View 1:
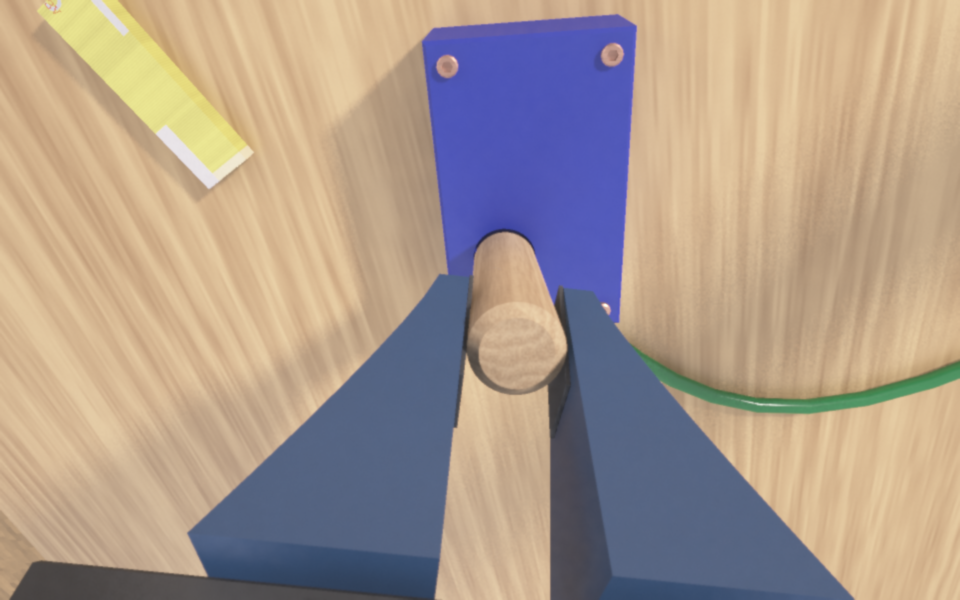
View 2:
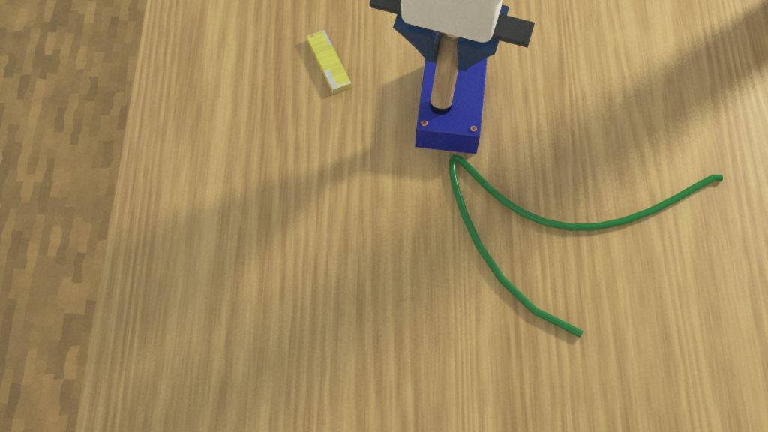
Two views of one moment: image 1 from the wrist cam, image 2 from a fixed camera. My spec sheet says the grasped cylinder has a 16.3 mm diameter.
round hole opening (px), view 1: (504,257)
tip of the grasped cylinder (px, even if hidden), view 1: (504,261)
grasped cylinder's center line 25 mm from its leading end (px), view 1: (507,285)
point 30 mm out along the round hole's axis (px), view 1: (504,316)
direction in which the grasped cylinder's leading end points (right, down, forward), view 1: [0.01, -0.28, 0.96]
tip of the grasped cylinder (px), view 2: (440,103)
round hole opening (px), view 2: (440,105)
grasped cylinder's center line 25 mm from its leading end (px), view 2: (445,78)
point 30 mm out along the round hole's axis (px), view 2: (443,82)
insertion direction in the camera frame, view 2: [-0.01, 0.44, 0.90]
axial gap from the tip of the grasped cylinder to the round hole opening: 3 mm
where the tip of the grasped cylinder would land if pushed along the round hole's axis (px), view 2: (440,105)
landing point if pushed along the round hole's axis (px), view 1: (504,256)
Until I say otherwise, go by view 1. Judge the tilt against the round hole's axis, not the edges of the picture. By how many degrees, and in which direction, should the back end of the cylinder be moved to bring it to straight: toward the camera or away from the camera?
15°, away from the camera
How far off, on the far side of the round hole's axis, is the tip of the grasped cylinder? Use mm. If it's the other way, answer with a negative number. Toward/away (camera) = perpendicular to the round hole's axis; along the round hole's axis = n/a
0
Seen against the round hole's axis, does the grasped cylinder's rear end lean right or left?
right
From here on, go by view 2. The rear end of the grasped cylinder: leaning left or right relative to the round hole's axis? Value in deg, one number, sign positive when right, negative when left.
2
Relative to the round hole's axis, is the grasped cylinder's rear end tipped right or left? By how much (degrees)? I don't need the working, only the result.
right, 2°
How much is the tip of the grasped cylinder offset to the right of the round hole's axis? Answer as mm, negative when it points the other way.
0
